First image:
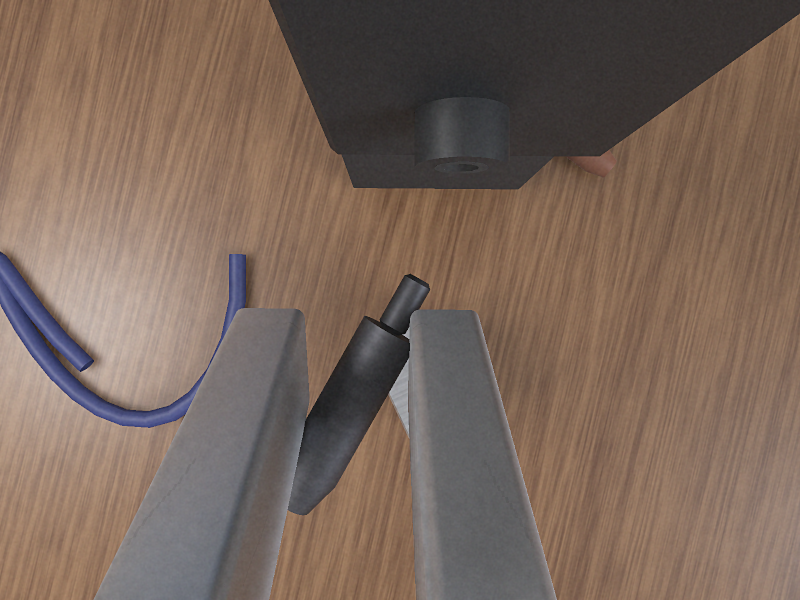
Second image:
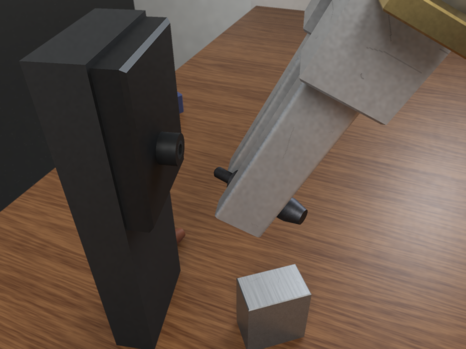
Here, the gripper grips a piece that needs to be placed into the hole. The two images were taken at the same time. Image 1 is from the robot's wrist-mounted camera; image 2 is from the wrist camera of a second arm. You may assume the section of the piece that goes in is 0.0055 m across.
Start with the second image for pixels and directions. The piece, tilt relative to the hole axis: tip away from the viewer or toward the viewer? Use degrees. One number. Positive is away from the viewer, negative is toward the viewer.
22
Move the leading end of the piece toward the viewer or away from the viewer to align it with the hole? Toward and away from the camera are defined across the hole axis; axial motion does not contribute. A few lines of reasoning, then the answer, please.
The second image: tip at (216, 171), hole at (180, 149)
The first image: tip at (419, 278), hole at (461, 167)
Let g be the gap along the axis, d the offset away from the second image's camera, and s the offset downward in the second image
s ≈ 8.8 mm
In the second image it looks 18.0 mm out along the axis: 0.97 g + 0.26 d - 0.01 s = 18.0
In the first image it looks -7.5 mm across the axis (right is positive): 0.73 d - 0.68 s = -7.5
Solving: g = 19.2 mm, d = -2.1 mm
So: Away
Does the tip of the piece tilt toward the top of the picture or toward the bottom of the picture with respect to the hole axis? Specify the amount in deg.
19° up
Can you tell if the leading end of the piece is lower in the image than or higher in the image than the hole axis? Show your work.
Tip at (216, 171), hole at (180, 149)
Gap along the axis ≈ 19.3 mm
Pushed straight in, it lands at (177, 167)
Its miss has a component of 18.0 px toward the bottom of the picture
Scale that way ≈ 2.04 px/mm
Offset = 18.0 / 2.04 = 8.8 mm
So: Lower
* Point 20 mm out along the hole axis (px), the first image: (460, 281)
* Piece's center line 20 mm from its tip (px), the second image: (249, 188)
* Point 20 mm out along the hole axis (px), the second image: (220, 153)
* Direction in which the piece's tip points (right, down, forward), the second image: [-0.79, -0.41, 0.46]
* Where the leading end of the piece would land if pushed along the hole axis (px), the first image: (420, 174)
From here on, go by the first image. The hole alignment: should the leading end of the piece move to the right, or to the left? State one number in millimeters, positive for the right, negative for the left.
7.3
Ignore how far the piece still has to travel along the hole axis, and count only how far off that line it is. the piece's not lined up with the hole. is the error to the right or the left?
to the left
